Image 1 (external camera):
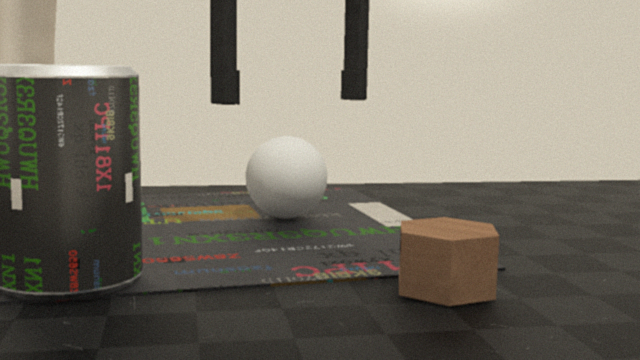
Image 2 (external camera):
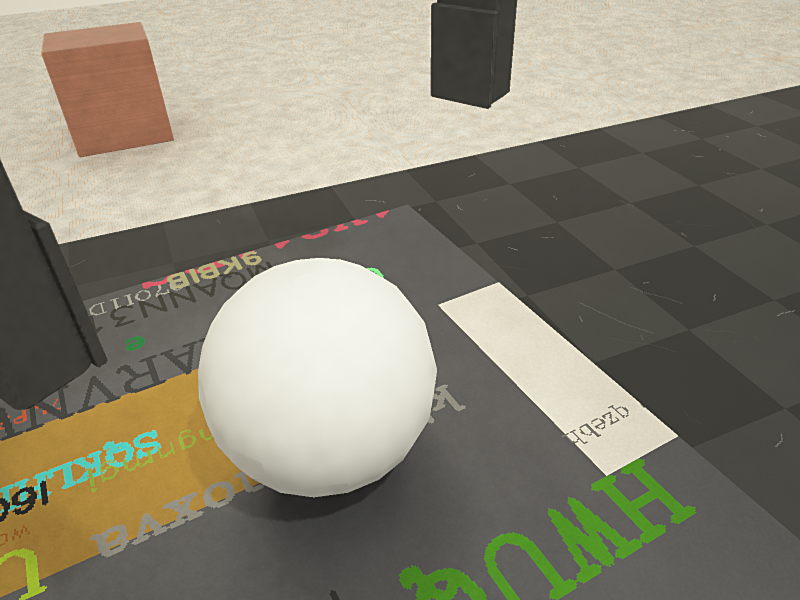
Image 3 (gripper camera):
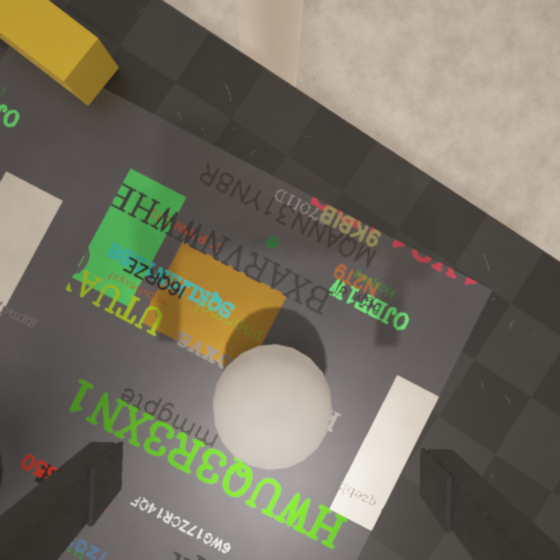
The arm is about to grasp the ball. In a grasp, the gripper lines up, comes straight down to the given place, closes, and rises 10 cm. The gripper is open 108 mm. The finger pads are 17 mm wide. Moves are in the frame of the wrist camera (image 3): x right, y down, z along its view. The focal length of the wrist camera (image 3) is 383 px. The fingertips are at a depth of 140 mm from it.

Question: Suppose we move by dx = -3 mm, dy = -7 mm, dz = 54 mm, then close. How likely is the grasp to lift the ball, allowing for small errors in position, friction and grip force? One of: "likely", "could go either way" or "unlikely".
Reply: likely

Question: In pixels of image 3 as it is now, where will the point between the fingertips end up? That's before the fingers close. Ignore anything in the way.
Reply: (268, 400)

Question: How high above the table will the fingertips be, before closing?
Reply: 31 mm

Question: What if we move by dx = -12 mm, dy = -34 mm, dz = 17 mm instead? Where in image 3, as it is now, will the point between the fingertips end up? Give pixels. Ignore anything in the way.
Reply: (244, 364)

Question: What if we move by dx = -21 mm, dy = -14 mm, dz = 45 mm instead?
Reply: (230, 393)

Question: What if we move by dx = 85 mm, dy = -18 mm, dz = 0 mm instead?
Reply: (505, 418)

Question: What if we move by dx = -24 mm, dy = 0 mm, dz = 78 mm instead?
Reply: (232, 400)

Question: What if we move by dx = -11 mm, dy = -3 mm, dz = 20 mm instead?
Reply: (245, 436)

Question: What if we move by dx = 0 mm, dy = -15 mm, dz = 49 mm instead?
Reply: (273, 388)
